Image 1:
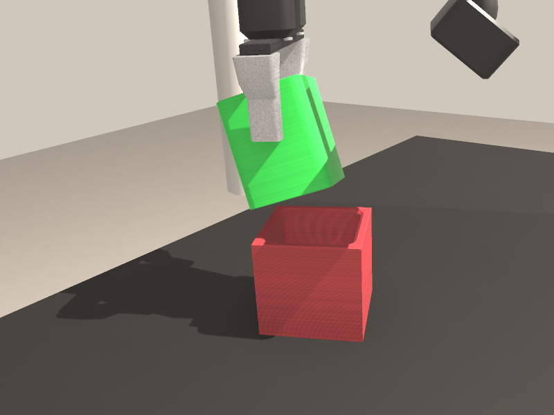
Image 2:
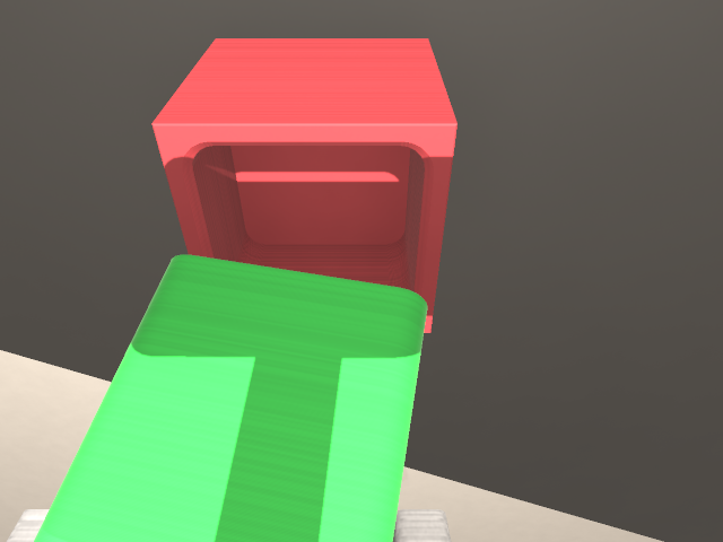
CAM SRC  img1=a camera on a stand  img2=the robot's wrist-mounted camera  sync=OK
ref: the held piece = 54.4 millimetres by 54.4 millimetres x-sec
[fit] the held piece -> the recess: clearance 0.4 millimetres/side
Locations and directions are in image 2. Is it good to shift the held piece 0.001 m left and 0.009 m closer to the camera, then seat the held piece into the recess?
Not yet. Tilt the held piece's back end 9° right and 19° closer to the camera, pivoting on its leading end. Then make that move, and slide it straight in.
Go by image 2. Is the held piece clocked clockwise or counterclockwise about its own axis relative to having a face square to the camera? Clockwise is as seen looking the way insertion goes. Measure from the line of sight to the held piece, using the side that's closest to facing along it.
counterclockwise
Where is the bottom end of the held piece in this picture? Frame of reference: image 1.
[299, 192]
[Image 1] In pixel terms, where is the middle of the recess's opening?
[314, 224]
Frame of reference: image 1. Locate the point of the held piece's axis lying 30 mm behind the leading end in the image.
[285, 148]
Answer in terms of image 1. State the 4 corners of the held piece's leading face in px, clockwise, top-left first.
[247, 211], [272, 197], [346, 176], [331, 187]
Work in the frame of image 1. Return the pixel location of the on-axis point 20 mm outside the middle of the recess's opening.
[313, 195]
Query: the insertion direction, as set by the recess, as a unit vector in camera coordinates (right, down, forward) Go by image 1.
[0.06, 0.93, 0.36]
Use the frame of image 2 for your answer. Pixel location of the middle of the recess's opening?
[313, 246]
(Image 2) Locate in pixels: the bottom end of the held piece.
[308, 331]
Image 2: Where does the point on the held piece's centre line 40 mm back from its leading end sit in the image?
[257, 509]
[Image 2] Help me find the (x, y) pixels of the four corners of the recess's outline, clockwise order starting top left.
[185, 149], [427, 149], [412, 320], [226, 320]
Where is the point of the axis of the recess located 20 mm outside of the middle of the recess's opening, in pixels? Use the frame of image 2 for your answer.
[307, 298]
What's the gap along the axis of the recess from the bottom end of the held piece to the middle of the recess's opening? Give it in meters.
0.022 m
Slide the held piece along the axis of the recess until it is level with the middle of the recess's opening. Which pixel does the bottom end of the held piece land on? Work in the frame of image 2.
[314, 272]
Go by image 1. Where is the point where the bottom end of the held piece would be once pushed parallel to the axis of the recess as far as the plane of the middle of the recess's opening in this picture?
[301, 224]
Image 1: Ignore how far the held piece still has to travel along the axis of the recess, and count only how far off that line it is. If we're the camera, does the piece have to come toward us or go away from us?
toward us
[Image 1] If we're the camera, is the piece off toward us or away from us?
away from us
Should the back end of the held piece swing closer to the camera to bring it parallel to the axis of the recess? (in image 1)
yes
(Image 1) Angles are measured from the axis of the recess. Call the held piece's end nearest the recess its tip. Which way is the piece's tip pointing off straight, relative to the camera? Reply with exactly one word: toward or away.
toward
